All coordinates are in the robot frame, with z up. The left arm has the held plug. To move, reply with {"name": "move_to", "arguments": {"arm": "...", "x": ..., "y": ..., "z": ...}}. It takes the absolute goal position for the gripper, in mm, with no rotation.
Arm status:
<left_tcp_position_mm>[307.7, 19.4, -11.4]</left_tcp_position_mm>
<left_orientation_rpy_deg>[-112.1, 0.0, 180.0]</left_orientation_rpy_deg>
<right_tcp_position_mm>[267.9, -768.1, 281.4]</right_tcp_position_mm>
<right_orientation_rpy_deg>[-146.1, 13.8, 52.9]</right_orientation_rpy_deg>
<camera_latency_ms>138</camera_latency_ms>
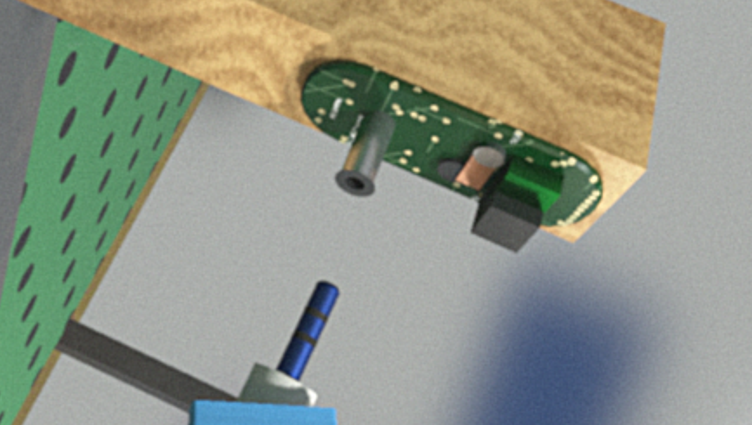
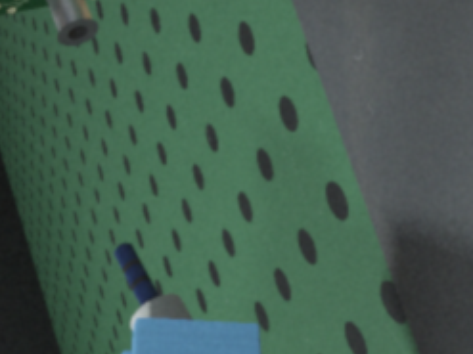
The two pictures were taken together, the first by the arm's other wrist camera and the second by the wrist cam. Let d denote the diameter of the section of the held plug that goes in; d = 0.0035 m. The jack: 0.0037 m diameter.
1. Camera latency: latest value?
138 ms
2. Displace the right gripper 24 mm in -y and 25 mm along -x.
{"name": "move_to", "arguments": {"arm": "right", "x": 242.9, "y": -792.1, "z": 281.4}}
